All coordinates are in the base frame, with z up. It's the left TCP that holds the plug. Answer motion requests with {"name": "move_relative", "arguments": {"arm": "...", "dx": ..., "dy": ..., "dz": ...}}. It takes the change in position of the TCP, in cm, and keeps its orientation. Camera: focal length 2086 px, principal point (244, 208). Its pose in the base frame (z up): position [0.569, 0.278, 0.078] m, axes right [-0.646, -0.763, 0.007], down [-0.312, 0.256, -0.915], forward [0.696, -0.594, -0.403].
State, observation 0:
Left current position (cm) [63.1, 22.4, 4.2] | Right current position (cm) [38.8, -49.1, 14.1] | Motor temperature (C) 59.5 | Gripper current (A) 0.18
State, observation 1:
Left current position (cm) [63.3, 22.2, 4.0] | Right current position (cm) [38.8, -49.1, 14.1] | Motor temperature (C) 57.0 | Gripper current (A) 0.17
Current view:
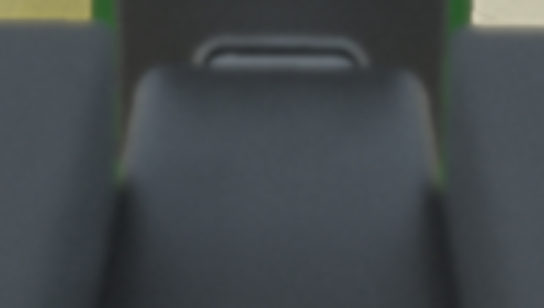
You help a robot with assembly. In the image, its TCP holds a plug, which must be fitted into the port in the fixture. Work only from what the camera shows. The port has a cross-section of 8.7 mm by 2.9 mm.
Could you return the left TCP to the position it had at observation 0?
{"name": "move_relative", "arguments": {"arm": "left", "dx": -0.2, "dy": 0.2, "dz": 0.2}}
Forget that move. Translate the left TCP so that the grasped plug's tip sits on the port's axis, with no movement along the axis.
{"name": "move_relative", "arguments": {"arm": "left", "dx": 0.0, "dy": 0.0, "dz": 0.0}}
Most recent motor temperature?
57.0 C
